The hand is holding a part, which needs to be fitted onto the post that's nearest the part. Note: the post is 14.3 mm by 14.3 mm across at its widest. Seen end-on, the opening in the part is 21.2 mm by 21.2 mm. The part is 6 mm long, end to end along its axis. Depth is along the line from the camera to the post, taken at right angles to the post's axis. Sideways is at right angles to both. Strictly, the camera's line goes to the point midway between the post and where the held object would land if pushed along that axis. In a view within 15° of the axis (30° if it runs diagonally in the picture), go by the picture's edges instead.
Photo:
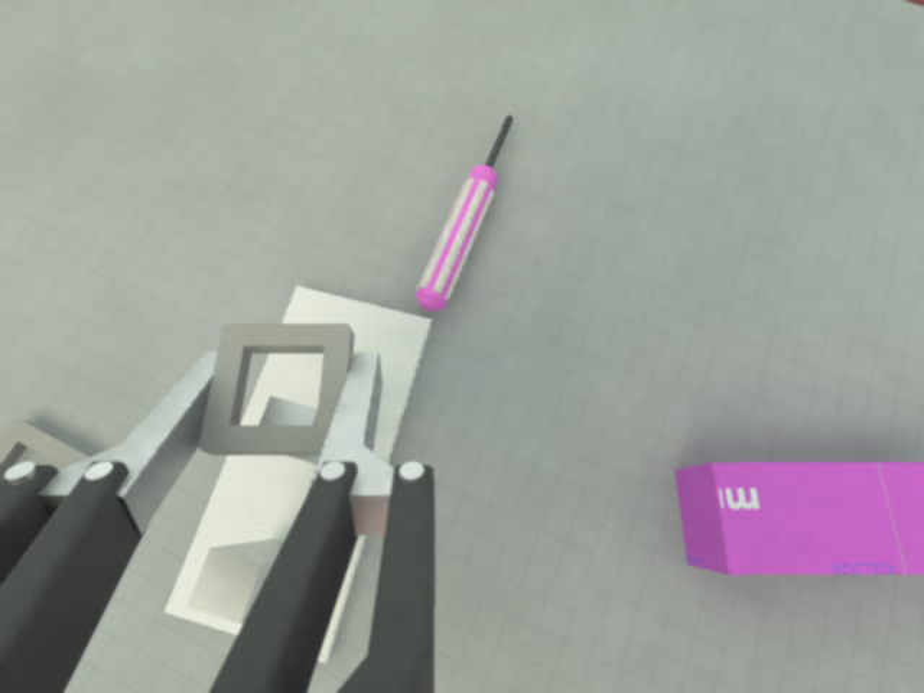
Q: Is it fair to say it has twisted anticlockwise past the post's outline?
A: Yes
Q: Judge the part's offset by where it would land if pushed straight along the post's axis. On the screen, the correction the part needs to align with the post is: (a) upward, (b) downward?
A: (b) downward
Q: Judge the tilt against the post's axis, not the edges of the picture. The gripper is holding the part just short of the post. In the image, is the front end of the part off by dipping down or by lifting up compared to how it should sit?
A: down
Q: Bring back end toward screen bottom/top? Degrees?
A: Toward screen bottom, 3.6°
